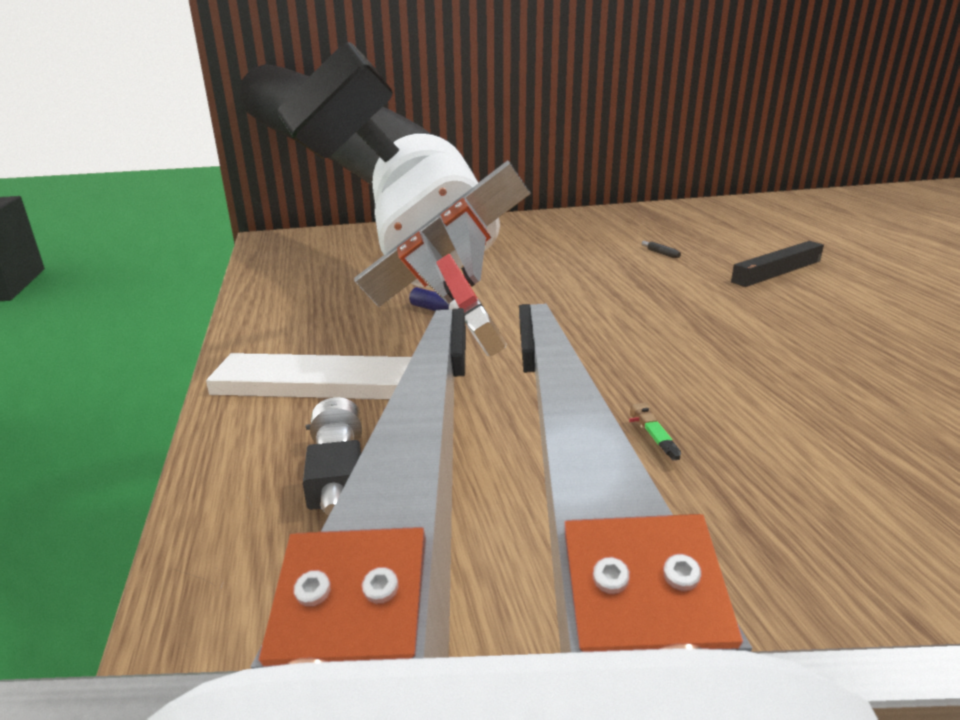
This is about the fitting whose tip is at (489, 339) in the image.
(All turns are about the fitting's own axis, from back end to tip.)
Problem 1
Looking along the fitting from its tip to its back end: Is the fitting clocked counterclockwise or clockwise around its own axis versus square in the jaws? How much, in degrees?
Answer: 6° clockwise

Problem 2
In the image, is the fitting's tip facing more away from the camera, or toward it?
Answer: Toward

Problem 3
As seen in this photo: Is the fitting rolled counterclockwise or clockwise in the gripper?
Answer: Clockwise
